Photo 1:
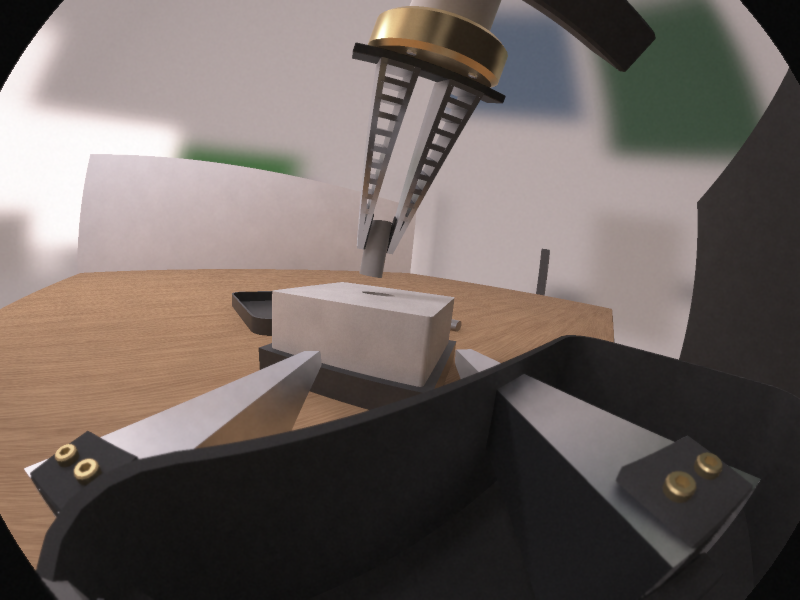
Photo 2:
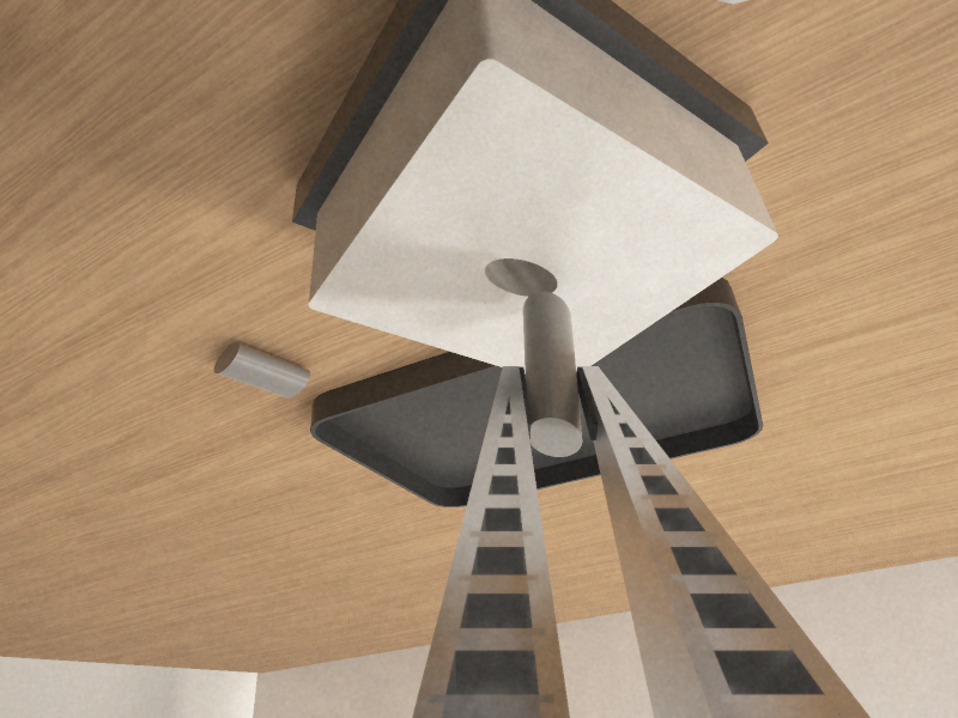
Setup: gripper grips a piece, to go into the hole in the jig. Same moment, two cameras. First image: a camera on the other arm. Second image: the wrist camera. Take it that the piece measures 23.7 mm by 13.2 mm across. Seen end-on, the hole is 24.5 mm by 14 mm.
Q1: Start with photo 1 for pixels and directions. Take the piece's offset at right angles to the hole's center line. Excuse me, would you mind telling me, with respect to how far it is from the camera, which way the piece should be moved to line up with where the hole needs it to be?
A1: Nearer the camera
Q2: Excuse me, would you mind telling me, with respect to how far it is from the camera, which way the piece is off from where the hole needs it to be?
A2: Too far from the camera
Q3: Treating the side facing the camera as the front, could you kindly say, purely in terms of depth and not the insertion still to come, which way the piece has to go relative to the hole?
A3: Toward the front
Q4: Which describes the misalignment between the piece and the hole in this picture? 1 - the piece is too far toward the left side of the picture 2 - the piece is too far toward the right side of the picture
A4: 1
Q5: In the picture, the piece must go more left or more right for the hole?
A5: More right
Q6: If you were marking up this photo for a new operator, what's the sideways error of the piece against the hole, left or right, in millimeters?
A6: Left, 7 mm
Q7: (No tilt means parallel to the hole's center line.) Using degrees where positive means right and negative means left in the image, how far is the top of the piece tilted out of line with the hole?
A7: 4°
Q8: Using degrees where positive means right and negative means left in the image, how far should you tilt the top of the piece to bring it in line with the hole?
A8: -4°
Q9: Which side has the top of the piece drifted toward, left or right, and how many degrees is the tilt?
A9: Right, 4°
